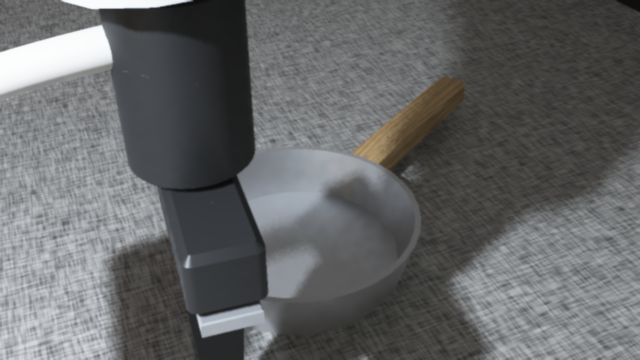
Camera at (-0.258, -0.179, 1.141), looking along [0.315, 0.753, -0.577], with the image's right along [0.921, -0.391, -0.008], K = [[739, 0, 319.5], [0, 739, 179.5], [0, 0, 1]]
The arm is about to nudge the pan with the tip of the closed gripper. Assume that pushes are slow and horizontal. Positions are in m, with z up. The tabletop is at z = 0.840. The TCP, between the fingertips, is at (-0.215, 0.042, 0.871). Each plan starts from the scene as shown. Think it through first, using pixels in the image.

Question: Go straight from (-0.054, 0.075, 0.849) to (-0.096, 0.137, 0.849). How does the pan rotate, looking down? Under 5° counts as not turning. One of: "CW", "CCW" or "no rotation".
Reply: Center of mass: (308, 231)
Path: (478, 278) to (366, 235)
Looking along the push, its line passes 0.018 m right of the center of mass.
Pushing on the right turns it counterclockwise.
Answer: CCW

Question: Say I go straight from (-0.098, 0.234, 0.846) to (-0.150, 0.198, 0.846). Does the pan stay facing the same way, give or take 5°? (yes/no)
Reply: Center of mass: (308, 231)
Path: (304, 159) to (251, 204)
Looking along the push, its line passes 0.050 m right of the center of mass.
Pushing on the right turns it counterclockwise.
Answer: no

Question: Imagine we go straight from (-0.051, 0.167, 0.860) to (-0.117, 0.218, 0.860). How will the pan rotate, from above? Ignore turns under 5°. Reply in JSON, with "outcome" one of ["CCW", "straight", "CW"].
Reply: Center of mass: (308, 231)
Path: (407, 177) to (286, 160)
Looking along the push, its line passes 0.059 m right of the center of mass.
Pushing on the right turns it counterclockwise.
Answer: {"outcome": "CCW"}

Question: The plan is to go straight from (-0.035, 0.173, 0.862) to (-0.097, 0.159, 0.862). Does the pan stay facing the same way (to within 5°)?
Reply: Center of mass: (308, 231)
Path: (425, 165) to (349, 198)
The line of the push goes through the center of mass.
That leaves almost no lever to turn it.
Answer: Yes.

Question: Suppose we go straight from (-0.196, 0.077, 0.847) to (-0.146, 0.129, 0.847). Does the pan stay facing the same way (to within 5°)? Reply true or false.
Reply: Center of mass: (308, 231)
Path: (242, 355) to (294, 267)
Looking along the push, its line passes 0.003 m right of the center of mass.
That leaves almost no lever to turn it.
Answer: true

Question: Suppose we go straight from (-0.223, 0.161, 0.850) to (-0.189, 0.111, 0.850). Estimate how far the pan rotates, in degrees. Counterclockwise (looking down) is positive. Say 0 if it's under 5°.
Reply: Center of mass: (308, 231)
Path: (153, 264) to (234, 303)
Looking along the push, its line passes 0.073 m right of the center of mass.
Pushing on the right turns it counterclockwise.
Answer: 30
